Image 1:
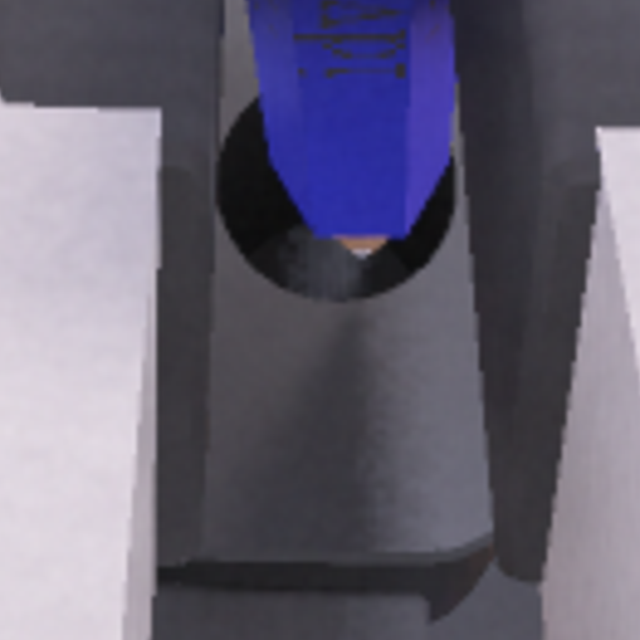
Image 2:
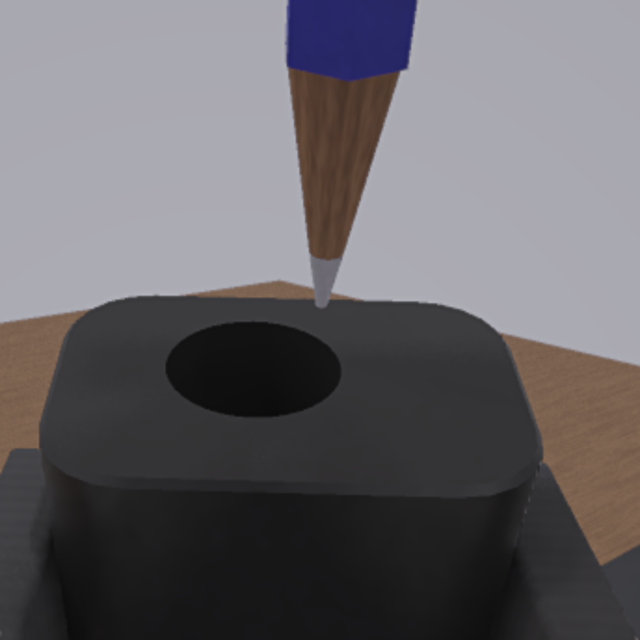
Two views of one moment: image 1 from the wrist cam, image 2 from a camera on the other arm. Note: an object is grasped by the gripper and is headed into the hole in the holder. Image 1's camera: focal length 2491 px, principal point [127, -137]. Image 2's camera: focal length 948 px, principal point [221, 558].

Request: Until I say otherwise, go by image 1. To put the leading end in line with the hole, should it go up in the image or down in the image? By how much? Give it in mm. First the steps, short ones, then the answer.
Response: Leading end at [362, 248], hole at [336, 182]
Gap along the axis ≈ 5.3 mm
Pushed straight in, it lands at [359, 269]
Its miss has a component of 86.7 px down in the image
Scale that way ≈ 15.47 px/mm
Offset = 86.7 / 15.47 = 5.6 mm
Answer: up, 5.6 mm
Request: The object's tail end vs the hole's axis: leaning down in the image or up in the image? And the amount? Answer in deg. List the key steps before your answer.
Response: Leading end at [362, 248]
30 mm back along its center line: [357, 104]
If it were straight, that would be at [382, 105]
The difference has a component of 1.7 px up in the image
At about 19.28 px/mm, that's 1.7 / 19.28 = 0.1 mm
Its tail end leans asin(0.1 / 30) = 0° that way
Answer: 0°
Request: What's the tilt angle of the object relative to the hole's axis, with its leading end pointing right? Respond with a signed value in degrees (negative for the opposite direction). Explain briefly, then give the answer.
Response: Leading end at [362, 248]
30 mm back along its center line: [357, 104]
If it were straight, that would be at [382, 105]
The difference has a component of 25.2 px left
At about 20.12 px/mm, that's 25.2 / 20.12 = 1.3 mm
Its tail end leans asin(1.3 / 30) = 2° that way, so its leading end points right
Answer: +2
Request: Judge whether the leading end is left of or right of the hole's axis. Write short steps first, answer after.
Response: Leading end at [362, 248], hole at [336, 182]
Gap along the axis ≈ 5.3 mm
Pushed straight in, it lands at [359, 269]
Its miss has a component of 20.5 px right
Scale that way ≈ 15.83 px/mm
Offset = 20.5 / 15.83 = 1.3 mm
Answer: right
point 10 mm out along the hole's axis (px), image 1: [340, 138]
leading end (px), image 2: [321, 304]
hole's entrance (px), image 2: [253, 366]
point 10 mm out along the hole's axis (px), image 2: [257, 259]
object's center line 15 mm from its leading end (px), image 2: [338, 123]
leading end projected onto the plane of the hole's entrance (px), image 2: [316, 359]
